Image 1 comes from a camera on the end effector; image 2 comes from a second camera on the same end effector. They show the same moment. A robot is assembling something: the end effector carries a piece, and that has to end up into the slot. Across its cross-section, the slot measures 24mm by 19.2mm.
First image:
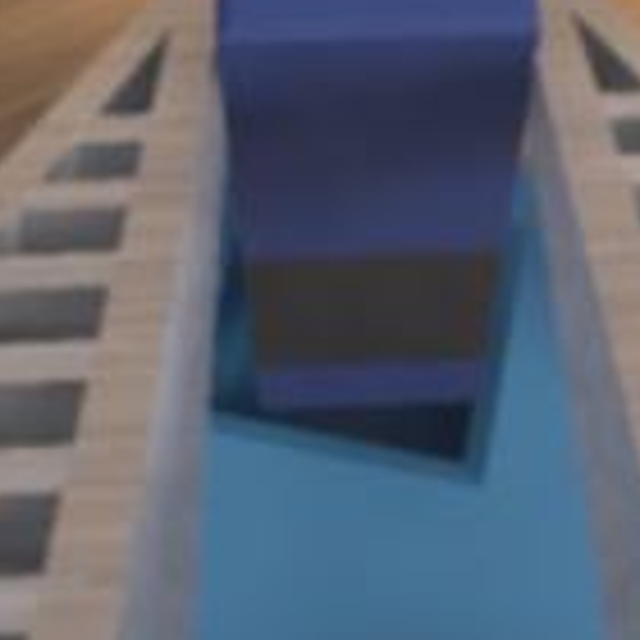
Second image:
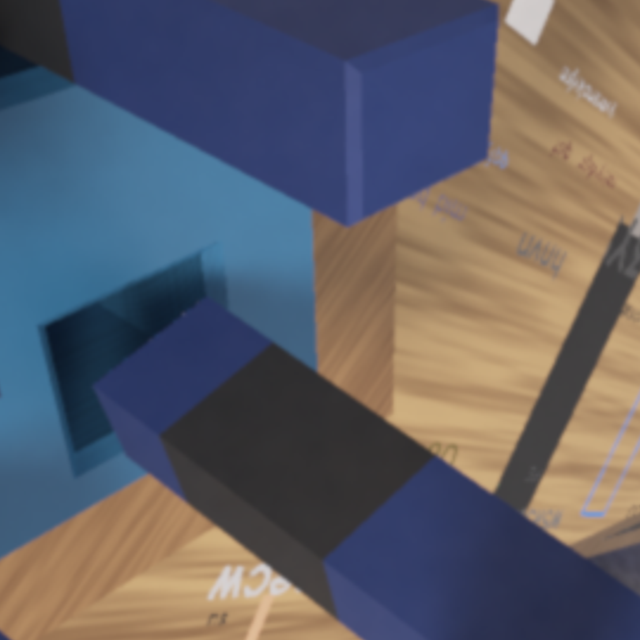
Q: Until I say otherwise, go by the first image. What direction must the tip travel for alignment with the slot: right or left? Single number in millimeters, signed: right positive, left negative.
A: -1
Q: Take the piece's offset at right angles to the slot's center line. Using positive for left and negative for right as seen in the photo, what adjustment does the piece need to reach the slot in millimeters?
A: +1 mm
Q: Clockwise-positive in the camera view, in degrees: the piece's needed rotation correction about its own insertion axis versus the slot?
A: 14°
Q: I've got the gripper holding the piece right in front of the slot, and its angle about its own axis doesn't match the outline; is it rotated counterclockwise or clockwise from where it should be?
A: It's rotated 14° counterclockwise from where it should be.
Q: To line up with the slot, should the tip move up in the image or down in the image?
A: Up
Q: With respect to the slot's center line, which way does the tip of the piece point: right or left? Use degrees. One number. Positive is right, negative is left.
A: -1
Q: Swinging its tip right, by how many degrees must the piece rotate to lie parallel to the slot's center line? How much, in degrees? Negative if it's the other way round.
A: 1
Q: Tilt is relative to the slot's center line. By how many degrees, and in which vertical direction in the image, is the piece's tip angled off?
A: 5° down
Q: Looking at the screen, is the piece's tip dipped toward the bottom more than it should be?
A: Yes
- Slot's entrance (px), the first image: (350, 323)
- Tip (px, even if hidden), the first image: (366, 328)
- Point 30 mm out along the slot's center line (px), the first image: (344, 233)
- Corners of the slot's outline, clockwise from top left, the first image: (243, 193), (502, 244), (464, 460), (193, 404)
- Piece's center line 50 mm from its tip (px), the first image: (370, 101)
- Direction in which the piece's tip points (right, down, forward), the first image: [0.00, 0.52, 0.86]
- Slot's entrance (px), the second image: (147, 360)
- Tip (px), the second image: (161, 374)
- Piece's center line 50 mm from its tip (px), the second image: (459, 593)
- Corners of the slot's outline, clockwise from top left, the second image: (54, 332), (211, 259), (225, 383), (84, 460)
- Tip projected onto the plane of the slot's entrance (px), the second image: (135, 357)
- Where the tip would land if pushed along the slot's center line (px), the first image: (367, 341)
